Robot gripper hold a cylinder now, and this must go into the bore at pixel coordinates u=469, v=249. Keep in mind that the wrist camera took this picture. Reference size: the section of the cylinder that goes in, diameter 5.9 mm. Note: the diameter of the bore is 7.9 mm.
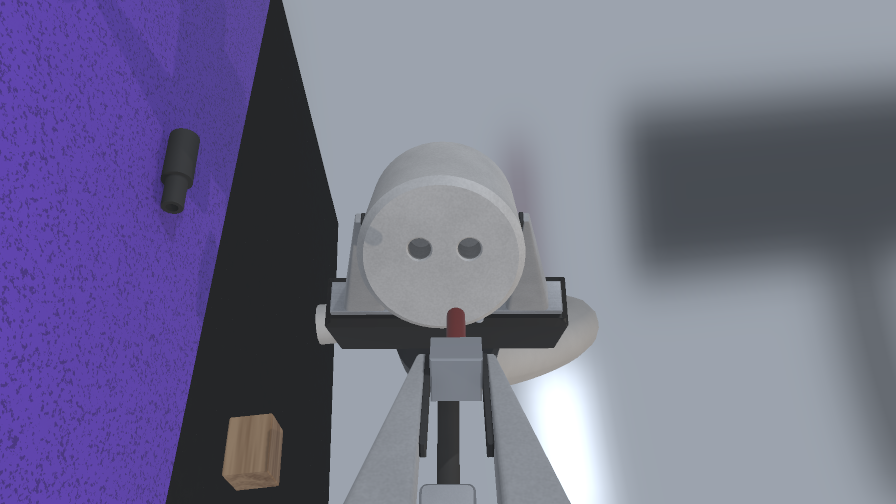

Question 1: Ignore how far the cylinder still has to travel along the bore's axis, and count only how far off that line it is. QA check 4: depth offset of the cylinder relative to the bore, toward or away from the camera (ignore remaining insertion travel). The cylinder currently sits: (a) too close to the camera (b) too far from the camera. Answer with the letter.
b

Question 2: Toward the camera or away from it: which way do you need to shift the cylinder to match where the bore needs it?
Toward

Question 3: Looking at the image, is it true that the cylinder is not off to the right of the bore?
Yes
